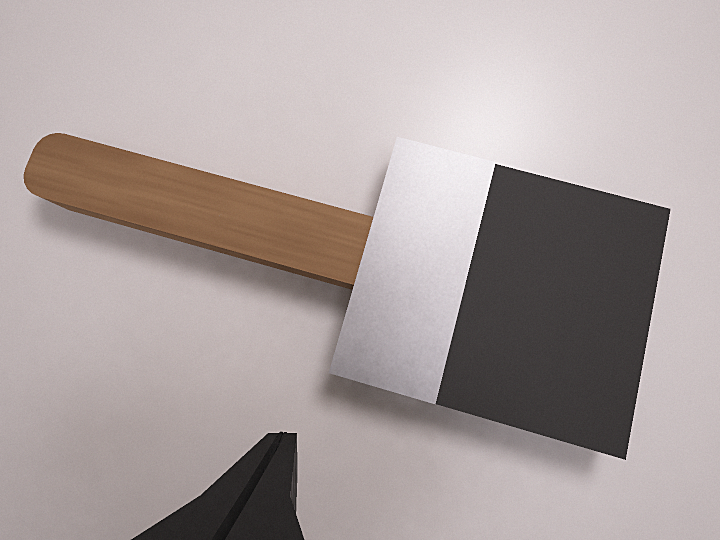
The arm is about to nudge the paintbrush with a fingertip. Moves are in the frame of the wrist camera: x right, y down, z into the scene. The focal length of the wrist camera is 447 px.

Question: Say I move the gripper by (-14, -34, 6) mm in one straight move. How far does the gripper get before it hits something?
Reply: All the way

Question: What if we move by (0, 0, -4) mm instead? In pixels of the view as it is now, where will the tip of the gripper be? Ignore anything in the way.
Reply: (280, 457)

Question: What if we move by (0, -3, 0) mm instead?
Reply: (283, 435)

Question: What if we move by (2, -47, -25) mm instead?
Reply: (270, 252)
